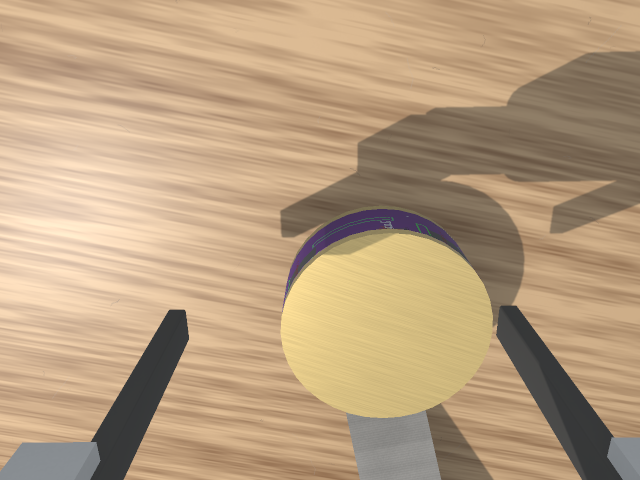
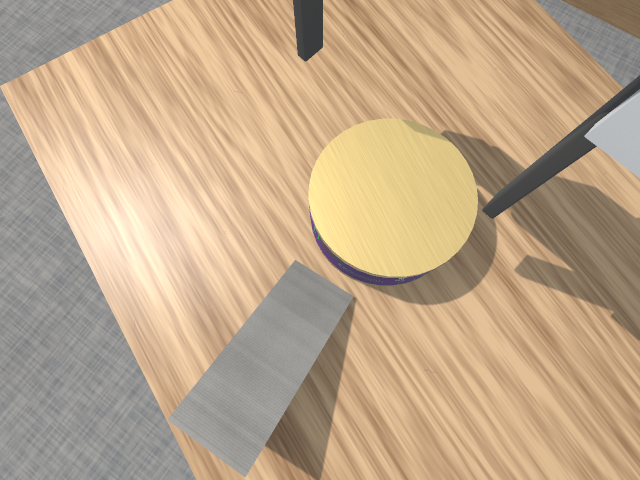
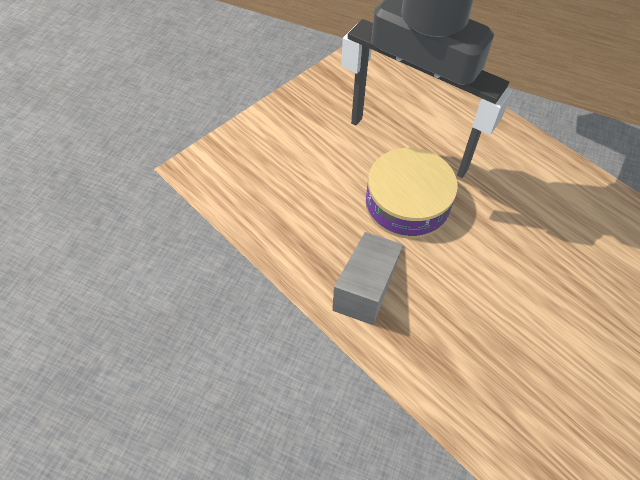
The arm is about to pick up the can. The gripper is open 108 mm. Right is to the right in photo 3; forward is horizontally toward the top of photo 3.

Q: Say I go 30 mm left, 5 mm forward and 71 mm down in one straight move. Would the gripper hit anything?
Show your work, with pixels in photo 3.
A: Path of the gripper's tip: [408, 146] to [370, 187]
Height above the table: 57 mm to -14 mm
After 25 mm, a finger hits the can at [451, 183].
Answer: Yes
